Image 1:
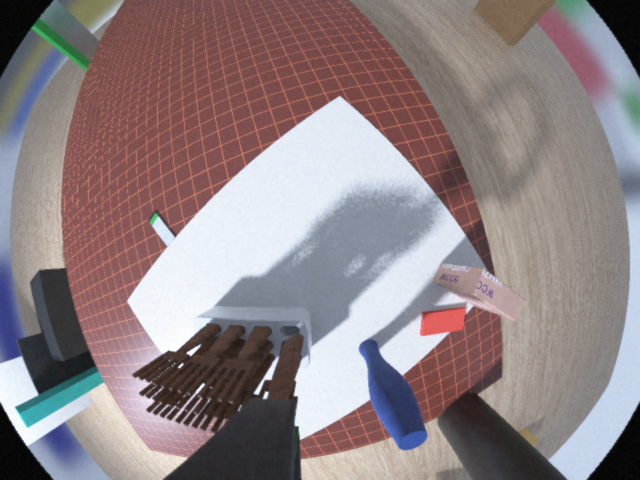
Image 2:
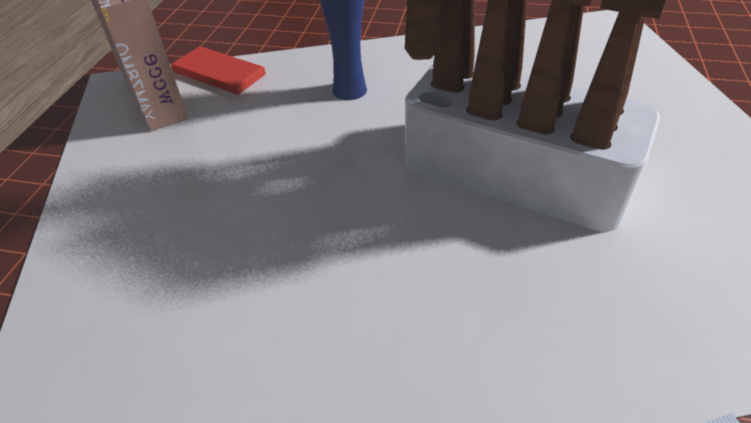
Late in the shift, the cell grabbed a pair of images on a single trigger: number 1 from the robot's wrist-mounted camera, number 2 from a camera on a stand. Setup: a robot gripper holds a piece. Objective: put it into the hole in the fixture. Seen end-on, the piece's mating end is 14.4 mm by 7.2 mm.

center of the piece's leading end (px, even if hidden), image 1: (295, 338)
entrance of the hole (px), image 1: (289, 331)
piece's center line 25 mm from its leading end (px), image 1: (289, 356)
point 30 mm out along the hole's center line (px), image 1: (284, 347)
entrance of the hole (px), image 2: (436, 99)
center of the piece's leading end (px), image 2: (421, 57)
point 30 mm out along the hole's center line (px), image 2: (439, 35)
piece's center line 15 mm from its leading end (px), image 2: (423, 22)
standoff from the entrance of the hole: 20.4 mm
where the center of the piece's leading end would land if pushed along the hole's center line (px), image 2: (420, 99)
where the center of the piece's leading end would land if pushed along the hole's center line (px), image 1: (297, 327)
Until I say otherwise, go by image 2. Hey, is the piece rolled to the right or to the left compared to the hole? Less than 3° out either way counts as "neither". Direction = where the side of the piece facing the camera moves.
right
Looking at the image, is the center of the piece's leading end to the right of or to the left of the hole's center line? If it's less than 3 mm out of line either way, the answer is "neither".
left
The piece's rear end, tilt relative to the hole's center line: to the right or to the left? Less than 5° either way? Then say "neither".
neither
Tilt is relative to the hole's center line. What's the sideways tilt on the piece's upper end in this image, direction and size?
Right, 3°
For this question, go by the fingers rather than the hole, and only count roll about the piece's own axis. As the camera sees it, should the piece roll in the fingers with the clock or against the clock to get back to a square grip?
with the clock
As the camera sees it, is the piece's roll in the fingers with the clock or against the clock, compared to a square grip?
against the clock
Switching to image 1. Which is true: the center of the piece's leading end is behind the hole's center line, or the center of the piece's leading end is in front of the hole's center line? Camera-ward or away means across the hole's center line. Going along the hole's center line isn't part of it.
in front
